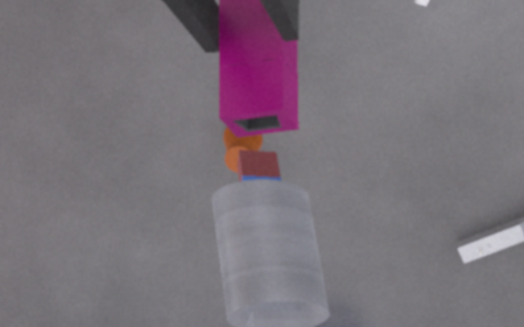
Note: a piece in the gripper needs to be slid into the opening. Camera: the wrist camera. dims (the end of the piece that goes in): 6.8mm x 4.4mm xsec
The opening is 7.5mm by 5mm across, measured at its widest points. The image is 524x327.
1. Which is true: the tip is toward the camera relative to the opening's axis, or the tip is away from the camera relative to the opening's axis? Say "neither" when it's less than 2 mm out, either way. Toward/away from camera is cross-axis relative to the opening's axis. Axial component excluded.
Toward
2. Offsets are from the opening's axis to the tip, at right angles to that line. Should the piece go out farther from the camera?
Yes
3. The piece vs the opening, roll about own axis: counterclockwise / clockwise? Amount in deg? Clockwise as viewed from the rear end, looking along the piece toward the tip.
Clockwise, 33.9°
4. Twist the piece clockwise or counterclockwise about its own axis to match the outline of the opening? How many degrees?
Counterclockwise, 33.9°
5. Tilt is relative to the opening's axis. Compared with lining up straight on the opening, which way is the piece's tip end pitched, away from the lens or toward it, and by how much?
Away from the lens, 15.2°
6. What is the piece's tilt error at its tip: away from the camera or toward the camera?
The tip is off by 15.2° away from the camera.
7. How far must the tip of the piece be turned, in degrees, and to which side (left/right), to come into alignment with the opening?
6.9 degrees, right
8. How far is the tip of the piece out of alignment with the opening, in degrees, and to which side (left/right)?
6.9 degrees, left
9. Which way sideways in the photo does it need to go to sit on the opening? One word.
right
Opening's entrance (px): (259, 123)
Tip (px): (254, 158)
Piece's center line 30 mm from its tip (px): (277, 307)
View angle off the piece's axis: 54.0°
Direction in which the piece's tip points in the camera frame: [-0.15, -0.90, 0.41]
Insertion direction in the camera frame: [-0.02, -0.99, 0.16]
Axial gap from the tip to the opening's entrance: 7.5 mm
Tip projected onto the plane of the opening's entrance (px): (254, 118)
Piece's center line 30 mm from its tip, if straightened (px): (255, 324)
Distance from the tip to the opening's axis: 2.7 mm
